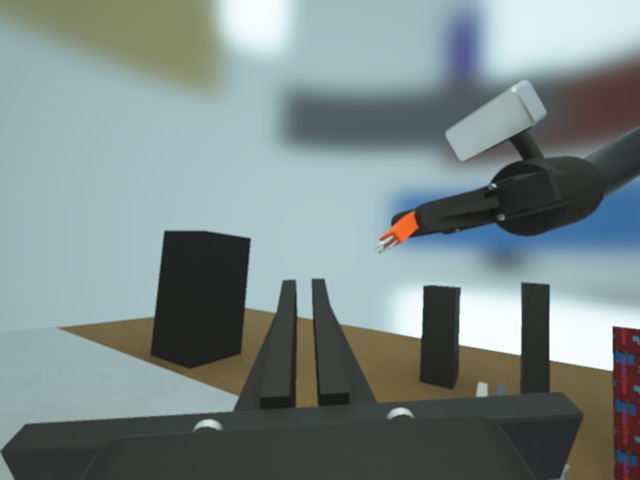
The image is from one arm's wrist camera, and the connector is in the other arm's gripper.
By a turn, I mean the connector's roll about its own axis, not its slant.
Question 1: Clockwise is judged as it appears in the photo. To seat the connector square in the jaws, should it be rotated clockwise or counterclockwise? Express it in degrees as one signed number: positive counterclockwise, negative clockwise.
-7
